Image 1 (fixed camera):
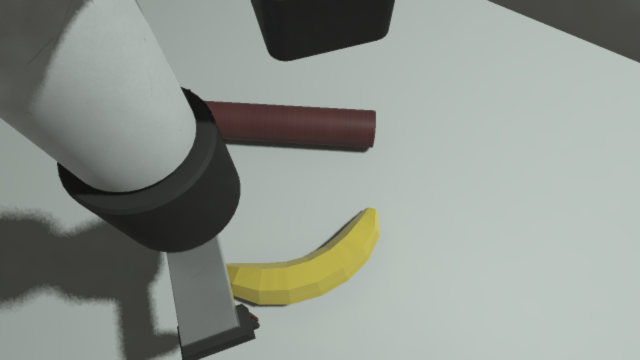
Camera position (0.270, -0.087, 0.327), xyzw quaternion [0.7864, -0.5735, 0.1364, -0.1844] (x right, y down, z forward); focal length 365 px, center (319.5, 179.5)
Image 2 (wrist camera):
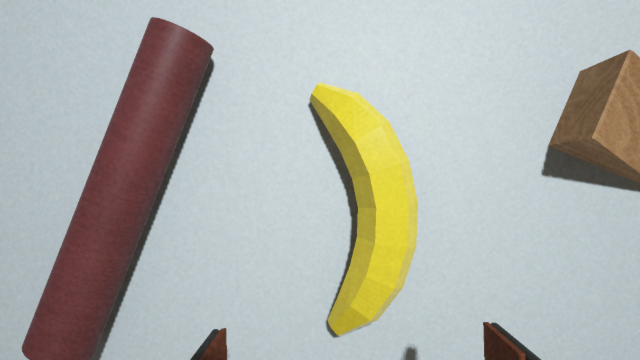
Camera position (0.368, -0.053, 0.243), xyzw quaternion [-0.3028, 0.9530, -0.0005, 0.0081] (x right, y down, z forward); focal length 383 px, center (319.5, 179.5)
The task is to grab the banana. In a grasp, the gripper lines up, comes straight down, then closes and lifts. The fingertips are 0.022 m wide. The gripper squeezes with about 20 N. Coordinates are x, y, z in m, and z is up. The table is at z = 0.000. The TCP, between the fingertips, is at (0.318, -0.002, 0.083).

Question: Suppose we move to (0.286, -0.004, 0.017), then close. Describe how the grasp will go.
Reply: It slips out of the fingers as they lift.
